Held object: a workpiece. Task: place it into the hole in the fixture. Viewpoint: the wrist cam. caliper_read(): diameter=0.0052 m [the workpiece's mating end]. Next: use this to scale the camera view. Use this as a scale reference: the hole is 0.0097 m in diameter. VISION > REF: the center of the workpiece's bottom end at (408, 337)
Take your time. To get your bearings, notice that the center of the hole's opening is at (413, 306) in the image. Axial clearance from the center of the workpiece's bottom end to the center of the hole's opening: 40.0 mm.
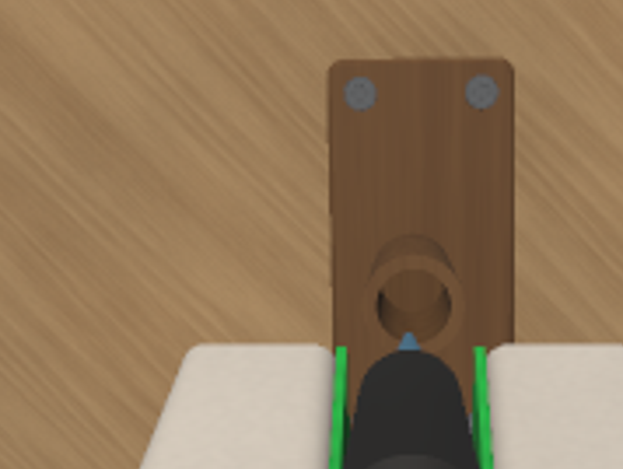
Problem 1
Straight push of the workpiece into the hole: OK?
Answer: Yes. It's lined up and straight, so guide it straight in.

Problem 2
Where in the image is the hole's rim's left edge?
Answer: (376, 306)

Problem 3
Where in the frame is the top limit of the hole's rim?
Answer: (413, 268)

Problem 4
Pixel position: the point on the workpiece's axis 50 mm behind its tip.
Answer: (410, 411)

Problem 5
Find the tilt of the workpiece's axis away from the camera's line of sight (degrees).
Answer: 6 degrees

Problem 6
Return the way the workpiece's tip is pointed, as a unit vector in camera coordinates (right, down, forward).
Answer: [0.00, -0.23, 0.97]

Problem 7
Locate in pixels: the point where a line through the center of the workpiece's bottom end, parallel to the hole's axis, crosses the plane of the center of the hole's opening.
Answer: (408, 303)
